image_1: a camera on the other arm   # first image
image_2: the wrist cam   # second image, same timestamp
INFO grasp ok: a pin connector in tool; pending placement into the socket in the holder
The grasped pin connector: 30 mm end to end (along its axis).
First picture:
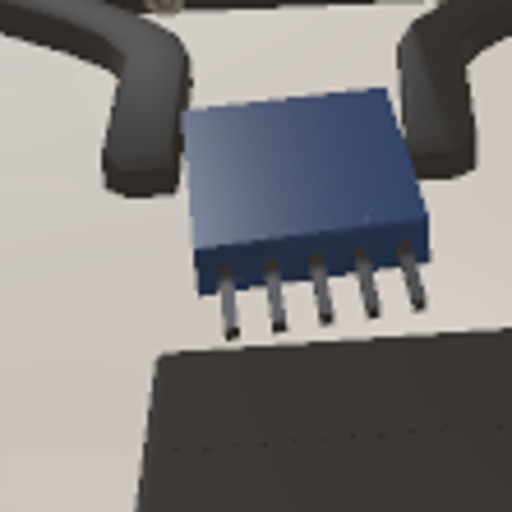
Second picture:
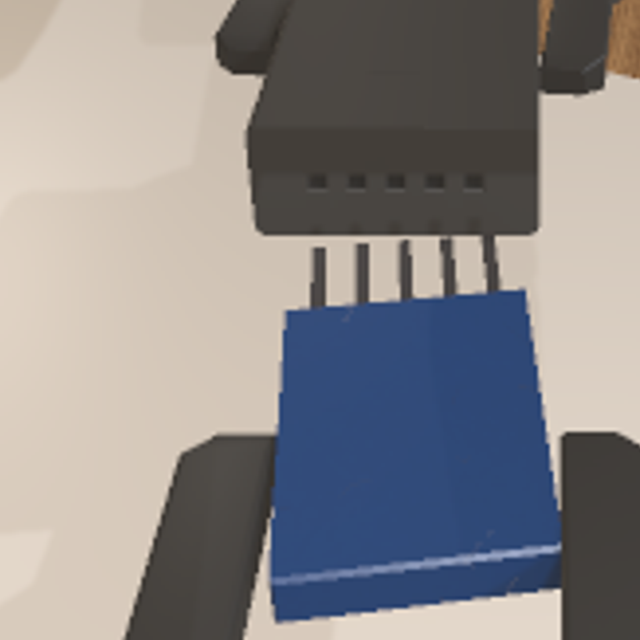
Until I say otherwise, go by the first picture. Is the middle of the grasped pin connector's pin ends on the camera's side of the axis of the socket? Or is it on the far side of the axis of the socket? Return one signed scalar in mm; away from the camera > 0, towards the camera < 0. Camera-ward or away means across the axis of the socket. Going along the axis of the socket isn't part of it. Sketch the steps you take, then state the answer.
The first picture: tip at (327,320), socket at (352,405)
The second picture: tip at (404,245), socket at (395,182)
Let g be the gap along the axis, d the offset away from the first picture's camera, and s the offset to the right in the first picture
s ≈ -1.7 mm
In the first picture it looks 6.2 mm out along the axis: 0.69 g - 0.72 d - 0.01 s = 6.2
In the second picture it looks 4.9 mm out along the axis: 0.62 g + 0.77 d + 0.15 s = 4.9
Solving: g = 8.7 mm, d = -0.3 mm
Answer: -0.3

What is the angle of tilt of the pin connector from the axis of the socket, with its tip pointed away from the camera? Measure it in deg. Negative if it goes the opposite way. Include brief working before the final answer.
Tip at (327,320)
30 mm back along its center line: (286,120)
If it were straight, that would be at (326,99)
The difference has a component of 17.4 px away from the camera
At about 9.2 px/mm, that's 17.4 / 9.2 = 1.9 mm
Its back end leans asin(1.9 / 30) = 4° that way, so its tip points towards the camera
Answer: -4

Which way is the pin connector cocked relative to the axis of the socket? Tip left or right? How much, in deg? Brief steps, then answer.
Tip at (327,320)
30 mm back along its center line: (286,120)
If it were straight, that would be at (326,99)
The difference has a component of 39.8 px left
At about 11.04 px/mm, that's 39.8 / 11.04 = 3.6 mm
Its back end leans asin(3.6 / 30) = 7° that way, so its tip points right
Answer: right, 7°
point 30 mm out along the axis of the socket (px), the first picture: (345,156)
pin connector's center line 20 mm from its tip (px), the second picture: (413,448)
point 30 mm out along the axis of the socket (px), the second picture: (351,458)
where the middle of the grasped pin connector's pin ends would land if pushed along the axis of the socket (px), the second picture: (413,179)
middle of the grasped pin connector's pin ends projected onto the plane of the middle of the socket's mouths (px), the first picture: (328,403)
